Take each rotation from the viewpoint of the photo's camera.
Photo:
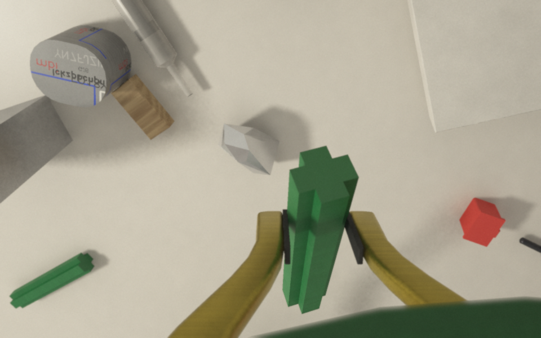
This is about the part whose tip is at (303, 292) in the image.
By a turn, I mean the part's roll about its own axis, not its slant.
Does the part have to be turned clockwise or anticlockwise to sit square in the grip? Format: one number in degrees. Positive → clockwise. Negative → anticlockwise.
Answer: 17
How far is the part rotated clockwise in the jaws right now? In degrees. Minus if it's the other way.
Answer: -17
